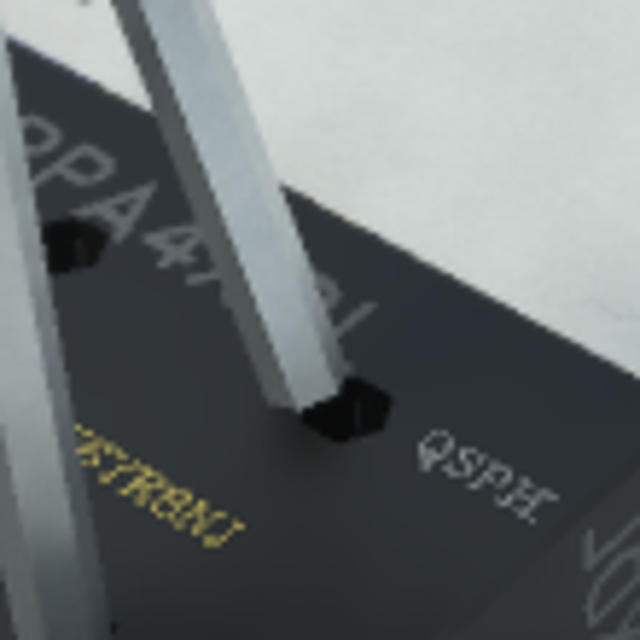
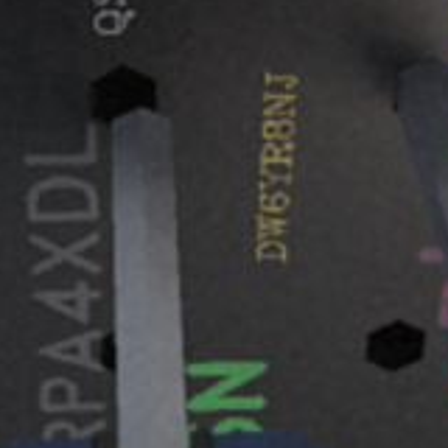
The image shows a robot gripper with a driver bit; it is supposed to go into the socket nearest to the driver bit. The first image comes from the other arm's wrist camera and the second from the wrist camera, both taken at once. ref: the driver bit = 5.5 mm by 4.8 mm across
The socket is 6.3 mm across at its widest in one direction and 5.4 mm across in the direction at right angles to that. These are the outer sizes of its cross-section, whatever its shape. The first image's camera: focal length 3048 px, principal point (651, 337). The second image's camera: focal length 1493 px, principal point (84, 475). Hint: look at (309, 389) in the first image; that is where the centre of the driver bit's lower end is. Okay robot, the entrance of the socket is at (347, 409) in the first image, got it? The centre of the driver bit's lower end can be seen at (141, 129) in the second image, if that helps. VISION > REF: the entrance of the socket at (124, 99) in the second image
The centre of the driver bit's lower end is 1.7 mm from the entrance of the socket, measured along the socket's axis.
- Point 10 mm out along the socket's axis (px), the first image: (336, 293)
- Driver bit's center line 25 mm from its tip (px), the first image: (178, 47)
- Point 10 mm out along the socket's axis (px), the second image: (125, 159)
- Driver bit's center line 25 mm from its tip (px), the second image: (150, 380)
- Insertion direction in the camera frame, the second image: [0.01, -0.65, 0.76]
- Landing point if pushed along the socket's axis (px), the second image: (141, 119)
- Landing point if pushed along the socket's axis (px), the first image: (311, 409)
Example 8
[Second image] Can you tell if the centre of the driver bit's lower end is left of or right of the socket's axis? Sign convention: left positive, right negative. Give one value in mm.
-1.4
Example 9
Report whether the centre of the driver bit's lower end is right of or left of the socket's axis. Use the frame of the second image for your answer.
Right
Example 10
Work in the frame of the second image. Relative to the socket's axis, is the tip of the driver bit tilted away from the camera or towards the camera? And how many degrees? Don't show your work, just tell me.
Towards, 18°
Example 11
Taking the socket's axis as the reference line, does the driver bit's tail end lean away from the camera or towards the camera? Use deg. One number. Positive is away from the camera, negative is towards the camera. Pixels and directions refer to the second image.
18
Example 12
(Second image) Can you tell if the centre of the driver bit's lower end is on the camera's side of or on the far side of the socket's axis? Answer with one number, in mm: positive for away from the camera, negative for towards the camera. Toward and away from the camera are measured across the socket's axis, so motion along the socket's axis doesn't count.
1.8
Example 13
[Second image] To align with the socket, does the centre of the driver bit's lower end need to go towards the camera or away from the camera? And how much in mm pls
Towards, 1.8 mm
